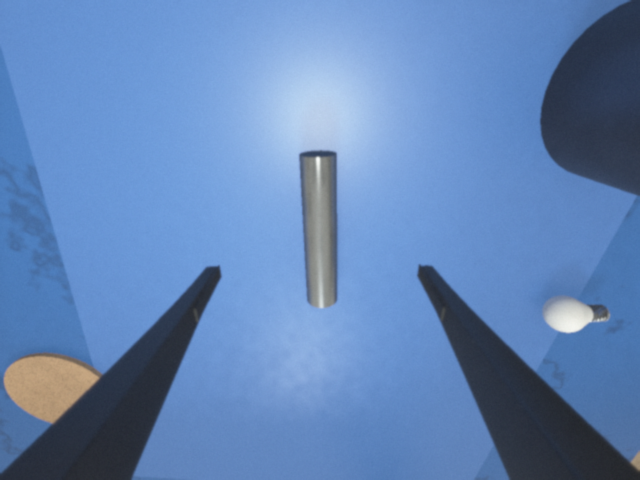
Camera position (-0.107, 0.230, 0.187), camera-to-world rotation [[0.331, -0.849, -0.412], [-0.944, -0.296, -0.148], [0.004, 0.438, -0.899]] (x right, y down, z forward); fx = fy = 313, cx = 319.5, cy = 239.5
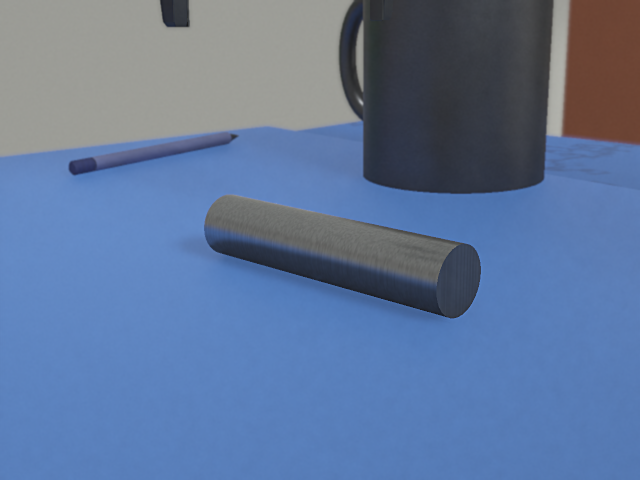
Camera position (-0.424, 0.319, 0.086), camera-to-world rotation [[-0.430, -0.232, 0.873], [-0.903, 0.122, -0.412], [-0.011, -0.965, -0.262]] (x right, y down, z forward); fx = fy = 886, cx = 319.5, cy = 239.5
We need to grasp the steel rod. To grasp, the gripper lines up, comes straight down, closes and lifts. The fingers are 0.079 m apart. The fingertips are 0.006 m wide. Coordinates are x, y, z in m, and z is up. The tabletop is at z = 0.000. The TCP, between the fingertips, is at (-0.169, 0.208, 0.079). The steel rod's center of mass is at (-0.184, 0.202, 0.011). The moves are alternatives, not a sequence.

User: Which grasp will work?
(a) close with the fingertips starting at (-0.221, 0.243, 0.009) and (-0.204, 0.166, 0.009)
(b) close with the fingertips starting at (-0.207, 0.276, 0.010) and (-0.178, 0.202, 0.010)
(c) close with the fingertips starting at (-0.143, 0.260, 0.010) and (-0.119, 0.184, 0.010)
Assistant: (a)

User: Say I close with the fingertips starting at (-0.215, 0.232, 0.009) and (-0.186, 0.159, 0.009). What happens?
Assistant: It's held firmly, and lifts cleanly.

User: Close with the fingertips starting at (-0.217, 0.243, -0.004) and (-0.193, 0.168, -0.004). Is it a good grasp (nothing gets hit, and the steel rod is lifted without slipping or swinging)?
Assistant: No.
